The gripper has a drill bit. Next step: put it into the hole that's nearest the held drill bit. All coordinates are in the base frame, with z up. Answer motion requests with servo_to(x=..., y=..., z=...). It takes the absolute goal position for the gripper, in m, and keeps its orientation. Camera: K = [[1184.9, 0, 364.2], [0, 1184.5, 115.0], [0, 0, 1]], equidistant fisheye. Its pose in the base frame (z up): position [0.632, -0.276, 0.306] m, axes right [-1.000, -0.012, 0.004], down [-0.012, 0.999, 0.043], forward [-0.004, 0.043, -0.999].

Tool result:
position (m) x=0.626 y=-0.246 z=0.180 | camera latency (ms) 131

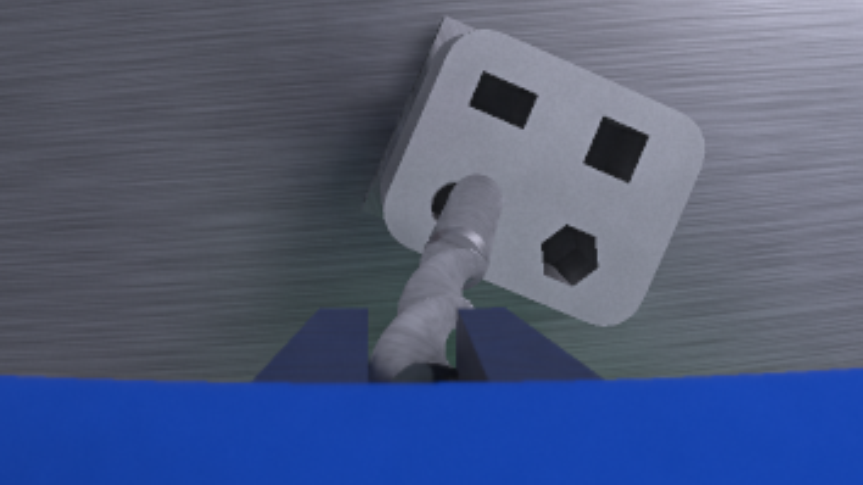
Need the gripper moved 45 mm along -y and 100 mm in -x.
servo_to(x=0.526, y=-0.291, z=0.180)

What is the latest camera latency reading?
131 ms

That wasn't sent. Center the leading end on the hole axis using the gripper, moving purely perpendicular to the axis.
servo_to(x=0.628, y=-0.241, z=0.180)
